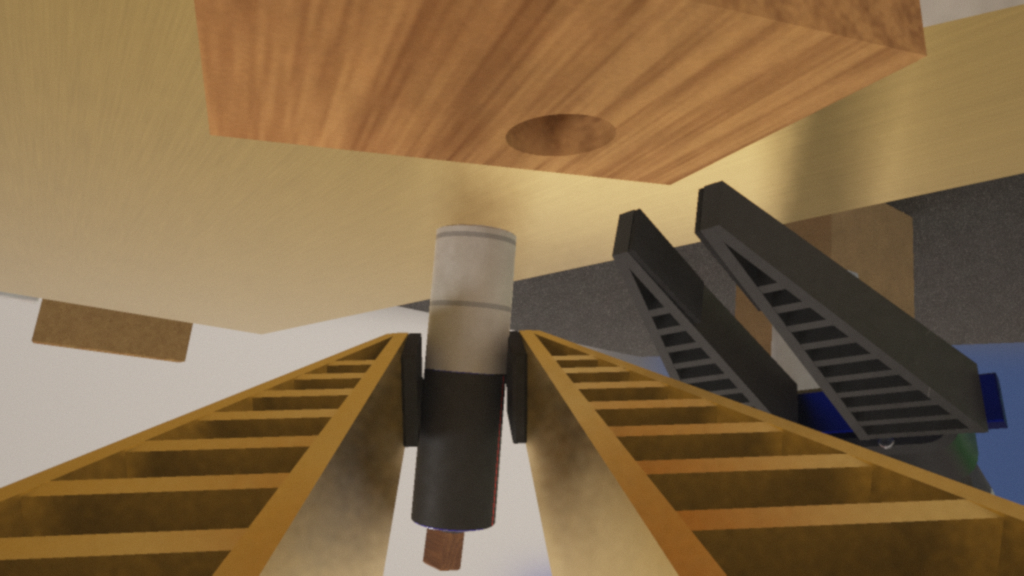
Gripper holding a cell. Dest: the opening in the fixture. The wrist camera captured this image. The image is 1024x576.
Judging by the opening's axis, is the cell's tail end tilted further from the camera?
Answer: yes

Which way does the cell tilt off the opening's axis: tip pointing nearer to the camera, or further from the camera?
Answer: nearer

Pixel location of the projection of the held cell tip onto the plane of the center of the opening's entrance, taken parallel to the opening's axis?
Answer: (475, 176)

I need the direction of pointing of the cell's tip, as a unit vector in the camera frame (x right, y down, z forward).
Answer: [0.07, -0.99, 0.12]

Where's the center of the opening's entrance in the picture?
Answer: (560, 136)

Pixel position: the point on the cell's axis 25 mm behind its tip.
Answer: (465, 373)

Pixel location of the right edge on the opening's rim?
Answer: (615, 135)

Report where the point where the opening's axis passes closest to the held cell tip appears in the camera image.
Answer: (563, 201)

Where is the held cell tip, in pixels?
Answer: (476, 232)

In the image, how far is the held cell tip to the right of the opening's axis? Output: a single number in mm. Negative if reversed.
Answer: -14

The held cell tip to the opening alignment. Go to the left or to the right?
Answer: right

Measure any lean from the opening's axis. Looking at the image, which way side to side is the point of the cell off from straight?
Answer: Right

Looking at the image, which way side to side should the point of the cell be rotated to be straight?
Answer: Left

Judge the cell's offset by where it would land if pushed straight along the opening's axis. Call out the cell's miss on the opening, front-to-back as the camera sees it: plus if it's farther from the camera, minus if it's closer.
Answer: +18 mm

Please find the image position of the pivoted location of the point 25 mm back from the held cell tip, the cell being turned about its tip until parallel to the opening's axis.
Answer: (479, 373)
